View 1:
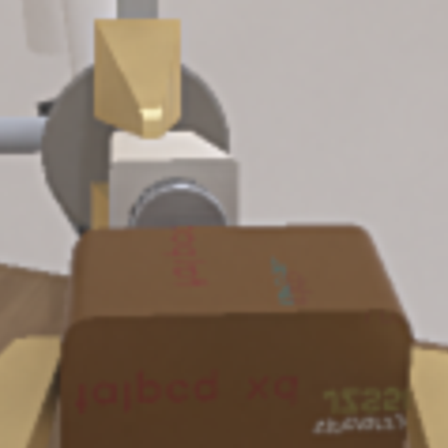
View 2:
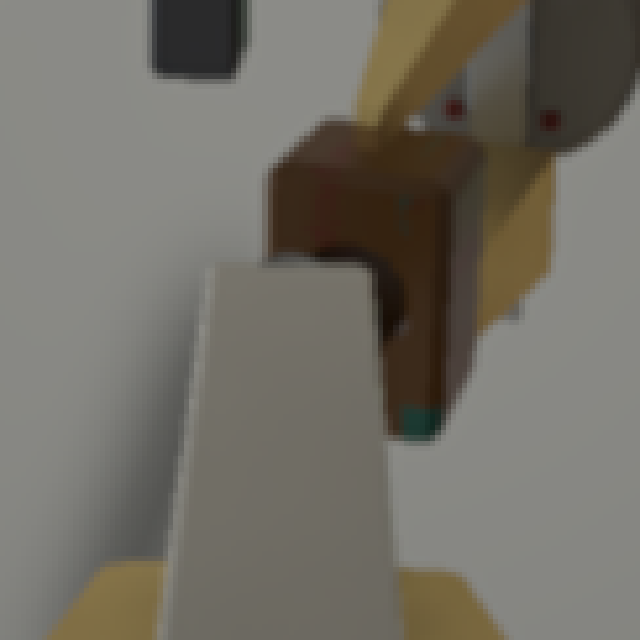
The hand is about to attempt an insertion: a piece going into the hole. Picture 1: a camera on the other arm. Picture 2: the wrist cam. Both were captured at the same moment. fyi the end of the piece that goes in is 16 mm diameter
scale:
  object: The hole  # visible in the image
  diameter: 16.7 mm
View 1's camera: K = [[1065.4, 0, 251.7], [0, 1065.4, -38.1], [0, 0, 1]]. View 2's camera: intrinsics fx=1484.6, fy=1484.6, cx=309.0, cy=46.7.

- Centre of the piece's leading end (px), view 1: [180, 236]
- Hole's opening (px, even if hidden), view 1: [209, 312]
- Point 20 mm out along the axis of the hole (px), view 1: [201, 244]
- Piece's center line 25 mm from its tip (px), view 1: [170, 213]
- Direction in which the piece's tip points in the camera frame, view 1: [0.14, -0.09, -0.99]
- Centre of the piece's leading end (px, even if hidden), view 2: [289, 304]
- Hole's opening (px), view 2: [351, 298]
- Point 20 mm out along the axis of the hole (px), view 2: [307, 357]
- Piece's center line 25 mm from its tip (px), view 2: [287, 387]
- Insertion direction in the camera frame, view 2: [0.32, -0.24, 0.92]
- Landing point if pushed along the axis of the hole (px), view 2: [318, 269]
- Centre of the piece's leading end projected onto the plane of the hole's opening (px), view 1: [183, 280]
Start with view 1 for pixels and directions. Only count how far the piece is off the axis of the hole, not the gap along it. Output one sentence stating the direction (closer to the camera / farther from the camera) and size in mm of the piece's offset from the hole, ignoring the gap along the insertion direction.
The piece is 5.5 mm closer to the camera.
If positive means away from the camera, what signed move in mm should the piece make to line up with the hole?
+5.5 mm
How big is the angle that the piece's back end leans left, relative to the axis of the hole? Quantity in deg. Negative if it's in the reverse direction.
4
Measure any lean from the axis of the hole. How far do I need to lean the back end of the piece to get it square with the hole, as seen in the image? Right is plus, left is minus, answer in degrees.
4°
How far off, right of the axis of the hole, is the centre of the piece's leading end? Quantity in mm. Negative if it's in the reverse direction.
-3.2
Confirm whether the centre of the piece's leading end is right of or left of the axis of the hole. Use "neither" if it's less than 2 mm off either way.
Left
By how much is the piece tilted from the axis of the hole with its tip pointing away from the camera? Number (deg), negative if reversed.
-18
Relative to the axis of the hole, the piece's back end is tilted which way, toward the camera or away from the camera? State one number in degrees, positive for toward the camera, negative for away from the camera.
-18
